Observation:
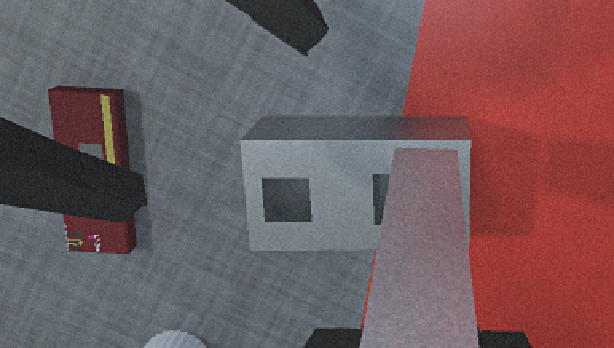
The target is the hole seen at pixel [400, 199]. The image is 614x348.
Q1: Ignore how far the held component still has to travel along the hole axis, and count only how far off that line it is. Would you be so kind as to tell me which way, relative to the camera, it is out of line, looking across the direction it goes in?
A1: Toward the camera
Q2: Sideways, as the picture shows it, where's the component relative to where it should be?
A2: Too far right
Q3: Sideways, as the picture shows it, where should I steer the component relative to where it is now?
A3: Further left
